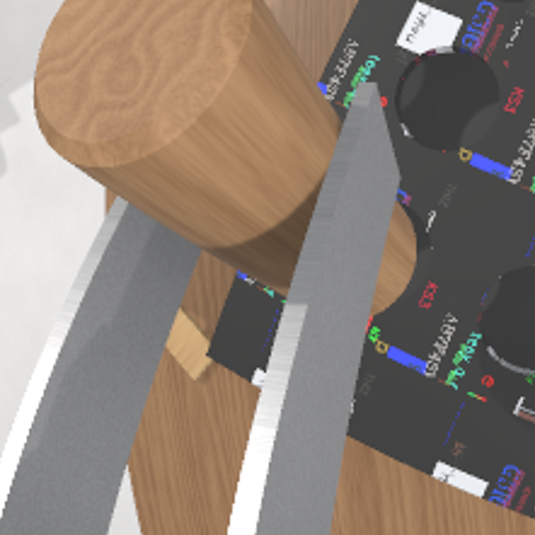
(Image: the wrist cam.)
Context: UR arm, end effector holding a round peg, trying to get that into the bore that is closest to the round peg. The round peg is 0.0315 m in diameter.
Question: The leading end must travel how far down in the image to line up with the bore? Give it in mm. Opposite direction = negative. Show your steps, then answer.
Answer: Leading end at (351,254), bore at (379,250)
Gap along the axis ≈ 46.8 mm
Pushed straight in, it lands at (400,249)
Its miss has a component of 1.8 px up in the image
Scale that way ≈ 3.4 px/mm
Offset = 1.8 / 3.4 = 0.5 mm
So: 0.5
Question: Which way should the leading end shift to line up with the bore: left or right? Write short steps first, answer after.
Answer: Leading end at (351,254), bore at (379,250)
Gap along the axis ≈ 46.8 mm
Pushed straight in, it lands at (400,249)
Its miss has a component of 21.3 px right
Scale that way ≈ 3.28 px/mm
Offset = 21.3 / 3.28 = 6.5 mm
So: left
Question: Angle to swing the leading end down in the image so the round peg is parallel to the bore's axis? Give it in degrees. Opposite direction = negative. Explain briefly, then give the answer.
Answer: Leading end at (351,254)
50 mm back along its center line: (259,170)
If it were straight, that would be at (256,262)
The difference has a component of 92.9 px up in the image
At about 6.34 px/mm, that's 92.9 / 6.34 = 14.7 mm
Its rear end leans asin(14.7 / 50) = 17° that way, so its leading end points down in the image
So: -17
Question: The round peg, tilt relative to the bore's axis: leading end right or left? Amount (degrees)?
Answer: right, 1 degree
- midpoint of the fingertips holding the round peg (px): (290,129)
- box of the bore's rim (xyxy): [328, 196, 431, 303]
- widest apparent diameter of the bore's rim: 108 px
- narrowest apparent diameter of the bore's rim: 102 px
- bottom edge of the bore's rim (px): (378,303)
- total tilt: 17 degrees
